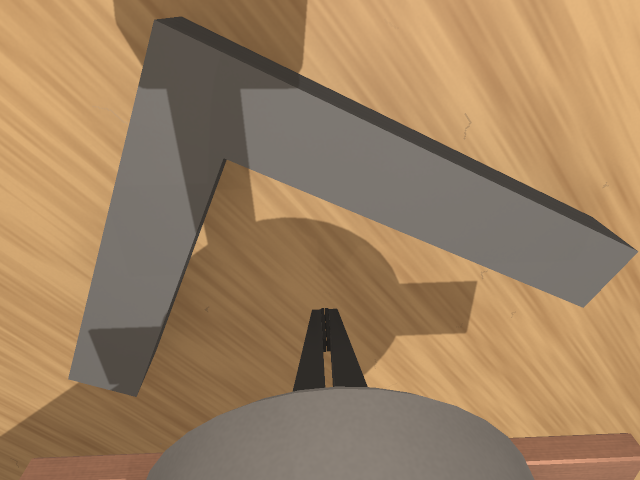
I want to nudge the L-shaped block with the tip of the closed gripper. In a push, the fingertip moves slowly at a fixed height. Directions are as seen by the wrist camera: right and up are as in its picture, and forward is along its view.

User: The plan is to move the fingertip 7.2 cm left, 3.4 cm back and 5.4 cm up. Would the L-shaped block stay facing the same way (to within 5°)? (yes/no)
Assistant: no

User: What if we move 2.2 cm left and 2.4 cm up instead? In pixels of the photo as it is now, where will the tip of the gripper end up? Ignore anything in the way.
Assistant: (260, 244)

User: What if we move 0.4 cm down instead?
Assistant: (324, 327)

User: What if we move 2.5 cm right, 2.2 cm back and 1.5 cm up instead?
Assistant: (413, 277)
